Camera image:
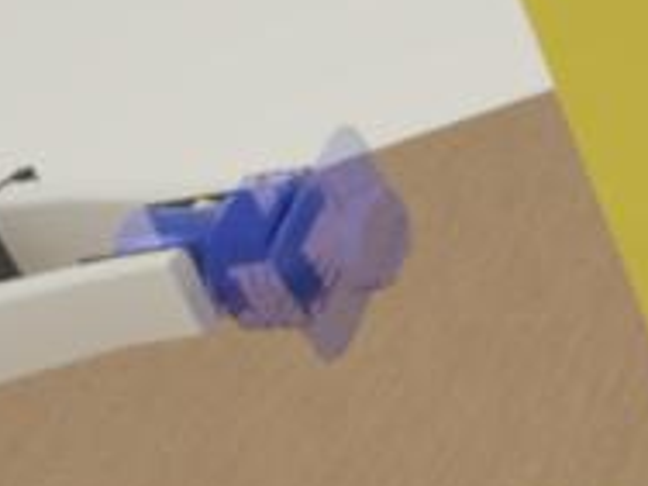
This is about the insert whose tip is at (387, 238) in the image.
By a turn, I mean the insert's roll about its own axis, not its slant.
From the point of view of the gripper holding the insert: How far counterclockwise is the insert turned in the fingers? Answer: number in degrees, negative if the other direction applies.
-15
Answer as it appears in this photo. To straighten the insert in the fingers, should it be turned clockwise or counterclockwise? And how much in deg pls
Clockwise, 15 degrees
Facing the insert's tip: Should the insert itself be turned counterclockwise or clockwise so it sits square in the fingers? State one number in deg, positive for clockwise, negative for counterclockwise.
15
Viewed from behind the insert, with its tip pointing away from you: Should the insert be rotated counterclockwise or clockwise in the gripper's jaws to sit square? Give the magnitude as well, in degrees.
Counterclockwise, 15 degrees
